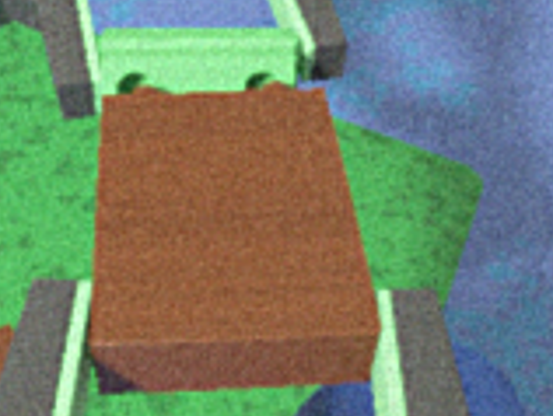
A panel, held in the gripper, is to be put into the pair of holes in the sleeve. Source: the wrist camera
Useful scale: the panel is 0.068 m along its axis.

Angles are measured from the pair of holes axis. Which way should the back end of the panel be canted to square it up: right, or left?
It should be canted left.

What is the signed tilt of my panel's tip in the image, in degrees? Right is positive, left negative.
-3°

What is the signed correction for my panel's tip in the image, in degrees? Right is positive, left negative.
3°

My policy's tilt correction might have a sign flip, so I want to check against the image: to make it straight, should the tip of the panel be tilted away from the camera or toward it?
The tip should be tilted away from the camera.

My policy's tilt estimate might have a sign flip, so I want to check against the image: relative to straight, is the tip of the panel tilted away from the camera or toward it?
The tip is tilted toward the camera.

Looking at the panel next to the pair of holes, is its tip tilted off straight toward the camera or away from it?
Its tip is tilted off toward the camera.

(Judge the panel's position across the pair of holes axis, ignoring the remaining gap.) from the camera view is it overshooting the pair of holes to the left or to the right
to the right

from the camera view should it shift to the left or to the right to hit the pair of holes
to the left
